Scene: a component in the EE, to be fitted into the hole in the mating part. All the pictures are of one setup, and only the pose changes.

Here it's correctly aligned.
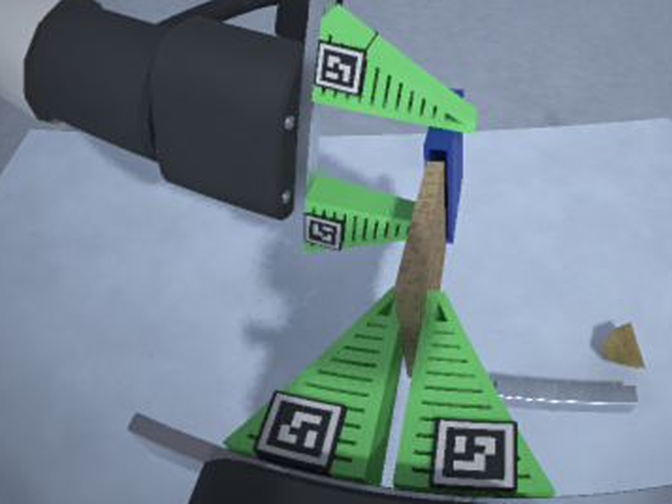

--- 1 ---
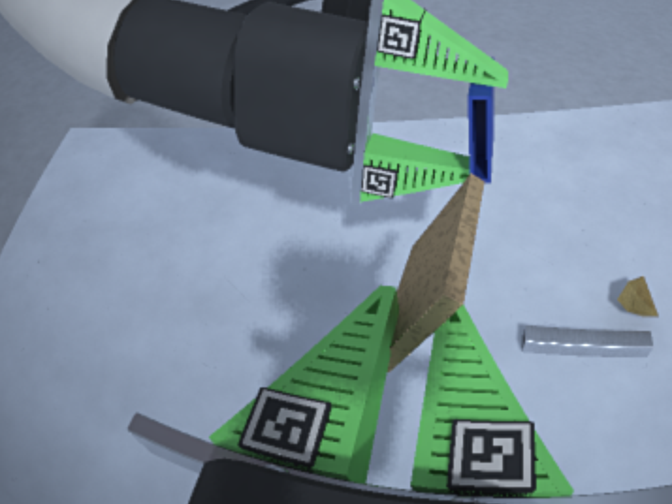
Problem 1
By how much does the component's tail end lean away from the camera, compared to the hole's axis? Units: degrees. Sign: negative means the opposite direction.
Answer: -3.5
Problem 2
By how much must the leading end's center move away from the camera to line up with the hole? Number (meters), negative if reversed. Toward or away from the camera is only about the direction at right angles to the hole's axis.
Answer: -0.0013
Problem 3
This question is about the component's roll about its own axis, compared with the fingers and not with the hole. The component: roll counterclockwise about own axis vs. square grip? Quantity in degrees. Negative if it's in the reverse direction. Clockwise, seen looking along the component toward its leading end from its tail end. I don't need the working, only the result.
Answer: -31.7

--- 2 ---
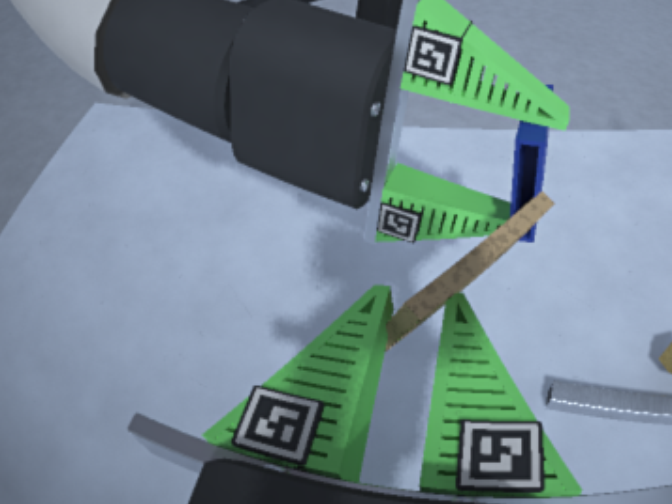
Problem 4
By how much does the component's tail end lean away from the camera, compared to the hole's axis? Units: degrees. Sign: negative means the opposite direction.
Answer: 4.0
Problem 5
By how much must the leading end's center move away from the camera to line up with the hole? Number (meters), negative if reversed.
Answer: -0.0037
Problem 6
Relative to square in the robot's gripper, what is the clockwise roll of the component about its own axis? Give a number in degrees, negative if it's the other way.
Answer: 27.0

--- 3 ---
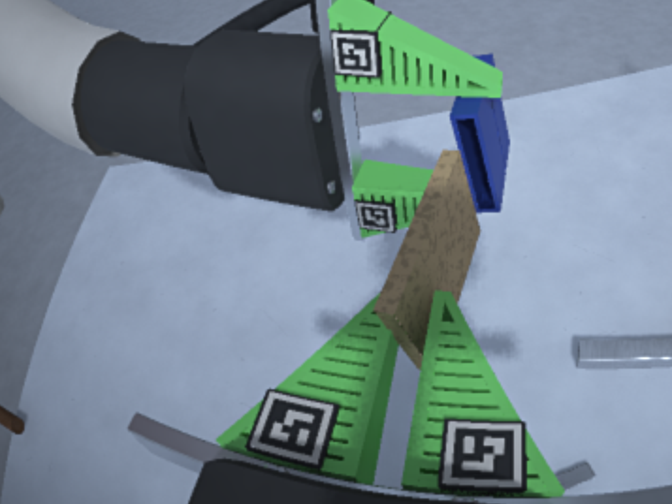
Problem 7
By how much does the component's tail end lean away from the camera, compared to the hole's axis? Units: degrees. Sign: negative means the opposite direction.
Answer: 9.3
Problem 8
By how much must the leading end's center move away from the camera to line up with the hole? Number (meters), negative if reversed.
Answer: -0.0009
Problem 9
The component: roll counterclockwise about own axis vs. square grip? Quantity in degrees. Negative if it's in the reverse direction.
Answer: 9.9

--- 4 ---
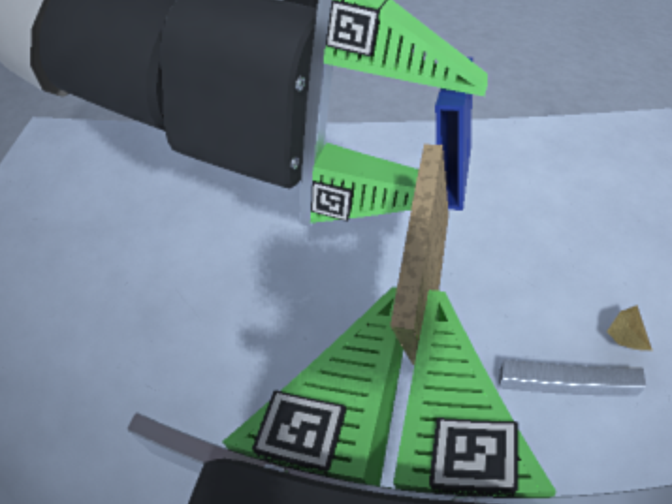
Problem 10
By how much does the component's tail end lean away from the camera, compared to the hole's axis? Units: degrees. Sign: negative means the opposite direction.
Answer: 19.1
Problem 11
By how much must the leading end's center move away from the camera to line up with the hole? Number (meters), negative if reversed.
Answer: 0.0010
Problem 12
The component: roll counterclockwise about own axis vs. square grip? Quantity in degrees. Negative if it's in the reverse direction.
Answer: 0.2

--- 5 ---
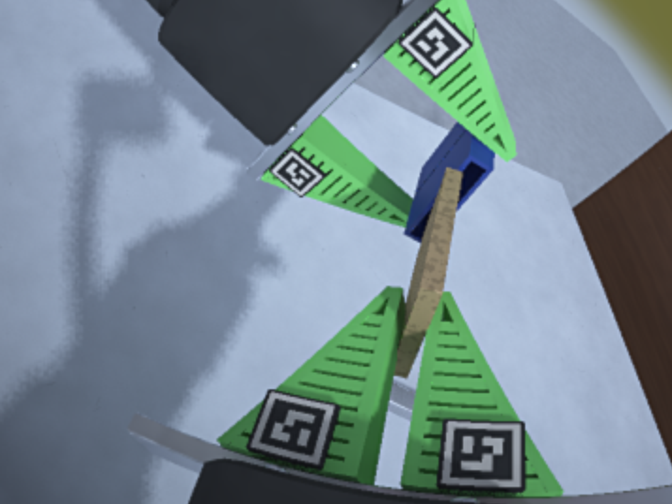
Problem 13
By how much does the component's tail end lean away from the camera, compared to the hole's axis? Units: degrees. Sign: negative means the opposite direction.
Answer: -3.7
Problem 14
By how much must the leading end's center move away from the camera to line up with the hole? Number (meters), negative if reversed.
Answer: -0.0036
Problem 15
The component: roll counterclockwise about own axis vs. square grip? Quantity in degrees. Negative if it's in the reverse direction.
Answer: -16.1

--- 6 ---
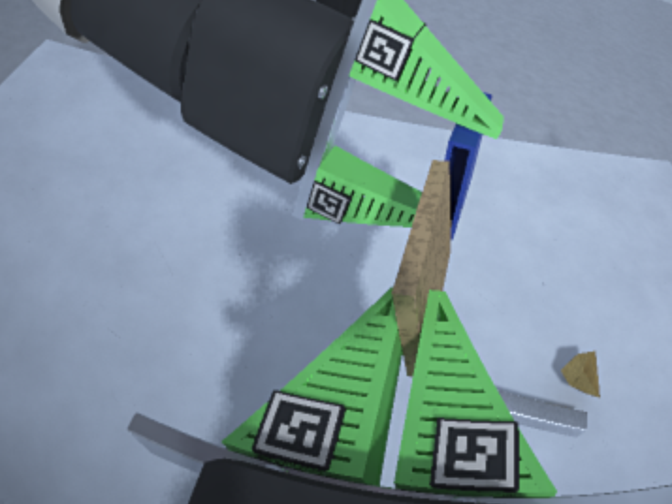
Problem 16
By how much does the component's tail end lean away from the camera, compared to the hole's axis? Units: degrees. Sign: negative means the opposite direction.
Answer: 1.7
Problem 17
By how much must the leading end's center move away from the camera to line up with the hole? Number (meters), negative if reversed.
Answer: 0.0019
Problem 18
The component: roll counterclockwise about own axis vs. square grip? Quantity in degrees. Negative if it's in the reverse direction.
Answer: 0.1
